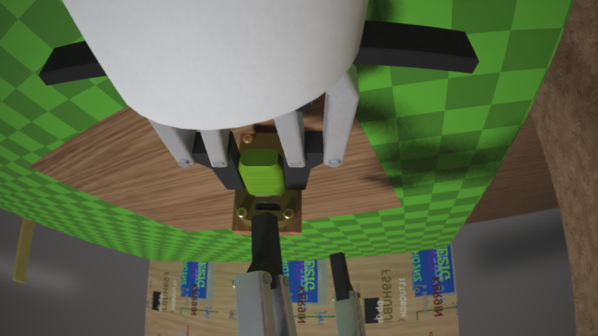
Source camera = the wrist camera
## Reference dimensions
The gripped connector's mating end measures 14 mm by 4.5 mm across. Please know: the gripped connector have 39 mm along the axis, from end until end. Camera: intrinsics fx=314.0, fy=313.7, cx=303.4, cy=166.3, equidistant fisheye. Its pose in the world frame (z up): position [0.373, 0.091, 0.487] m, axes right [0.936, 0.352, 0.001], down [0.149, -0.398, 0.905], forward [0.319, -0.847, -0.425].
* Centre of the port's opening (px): (268, 205)
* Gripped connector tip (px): (268, 192)
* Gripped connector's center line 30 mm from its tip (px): (261, 167)
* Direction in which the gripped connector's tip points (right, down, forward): [0.00, 0.45, 0.89]
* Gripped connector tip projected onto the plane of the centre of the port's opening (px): (270, 203)
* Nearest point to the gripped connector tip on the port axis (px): (265, 195)

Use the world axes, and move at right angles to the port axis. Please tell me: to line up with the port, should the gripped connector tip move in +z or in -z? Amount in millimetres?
+z, 2 mm

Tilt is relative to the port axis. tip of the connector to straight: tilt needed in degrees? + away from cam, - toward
+2.1°

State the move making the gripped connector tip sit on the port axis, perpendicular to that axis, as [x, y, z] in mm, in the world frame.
[-1.5, -0.5, 1.7]

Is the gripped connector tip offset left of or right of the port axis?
Right

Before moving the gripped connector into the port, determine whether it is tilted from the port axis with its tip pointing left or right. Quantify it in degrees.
Right, 1.6 degrees

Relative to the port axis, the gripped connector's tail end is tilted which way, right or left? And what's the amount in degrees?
Left, 1.6 degrees

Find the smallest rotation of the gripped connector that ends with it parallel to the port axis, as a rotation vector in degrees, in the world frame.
[2, 1, -2]

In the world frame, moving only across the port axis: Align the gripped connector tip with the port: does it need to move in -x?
Yes

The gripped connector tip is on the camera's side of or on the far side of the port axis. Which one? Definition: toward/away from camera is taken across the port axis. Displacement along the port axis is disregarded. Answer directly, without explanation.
Far side
